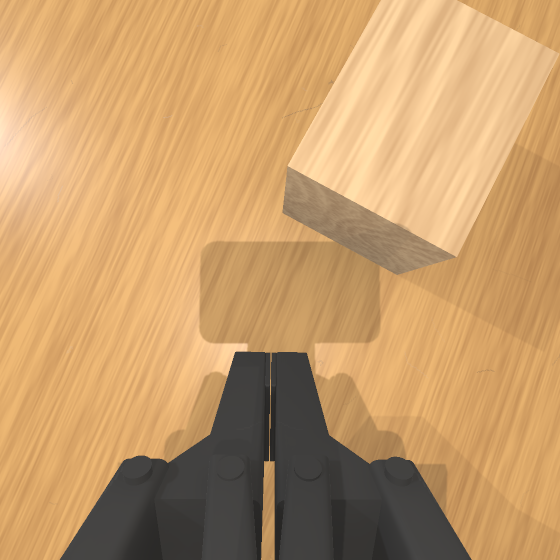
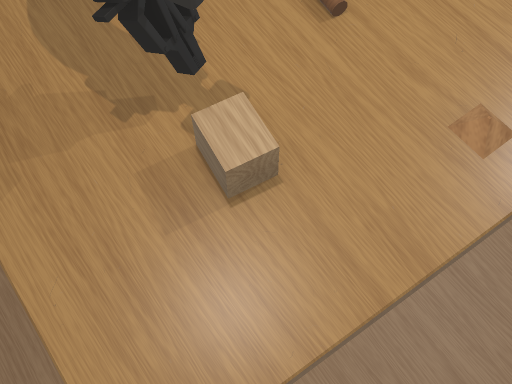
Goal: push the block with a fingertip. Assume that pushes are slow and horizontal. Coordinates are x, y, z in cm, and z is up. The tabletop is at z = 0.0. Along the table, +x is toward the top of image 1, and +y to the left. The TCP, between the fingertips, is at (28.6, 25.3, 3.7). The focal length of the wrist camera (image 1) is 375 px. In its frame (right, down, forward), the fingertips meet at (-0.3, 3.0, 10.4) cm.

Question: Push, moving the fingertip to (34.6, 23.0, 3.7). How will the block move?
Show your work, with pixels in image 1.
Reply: The push goes from (270, 388) to (351, 175).
In image 1, it goes mostly up.
The center of mass is at (397, 146). Projected to the push's height, it's at (412, 126).
The push's line passes left of the center of mass.
Pushing up, left of the center of mass, turns it clockwise.
Answer: It slides, and turns clockwise by about 10° (seen from above).

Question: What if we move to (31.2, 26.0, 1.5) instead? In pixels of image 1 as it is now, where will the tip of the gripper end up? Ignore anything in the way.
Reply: (251, 297)

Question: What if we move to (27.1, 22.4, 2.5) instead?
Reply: (365, 429)

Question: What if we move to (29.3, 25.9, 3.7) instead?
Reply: (249, 360)

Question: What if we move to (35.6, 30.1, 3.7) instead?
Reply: (103, 141)

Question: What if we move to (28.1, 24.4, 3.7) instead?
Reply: (303, 405)

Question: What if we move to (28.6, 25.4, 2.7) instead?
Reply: (266, 381)

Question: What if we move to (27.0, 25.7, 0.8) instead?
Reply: (257, 417)
